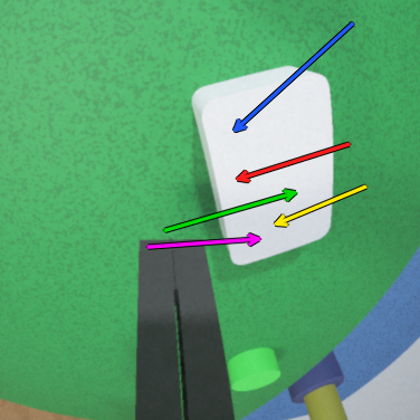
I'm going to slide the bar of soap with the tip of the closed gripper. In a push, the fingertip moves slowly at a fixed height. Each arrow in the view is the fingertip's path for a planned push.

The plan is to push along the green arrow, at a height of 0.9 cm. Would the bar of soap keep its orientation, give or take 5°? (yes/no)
no
